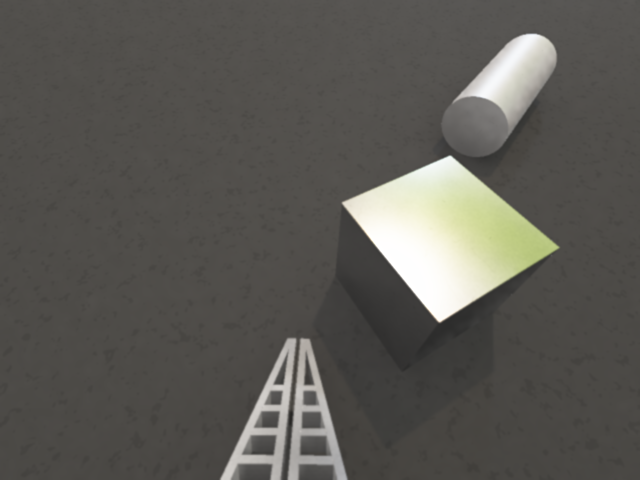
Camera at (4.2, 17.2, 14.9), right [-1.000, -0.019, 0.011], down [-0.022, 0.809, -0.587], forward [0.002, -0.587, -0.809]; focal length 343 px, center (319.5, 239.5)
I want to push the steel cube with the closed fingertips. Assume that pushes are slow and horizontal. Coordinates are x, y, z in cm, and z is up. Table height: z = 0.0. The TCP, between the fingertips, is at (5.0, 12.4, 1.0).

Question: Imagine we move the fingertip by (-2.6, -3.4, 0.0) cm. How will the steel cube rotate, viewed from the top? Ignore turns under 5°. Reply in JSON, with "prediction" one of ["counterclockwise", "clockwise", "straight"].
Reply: {"prediction": "clockwise"}
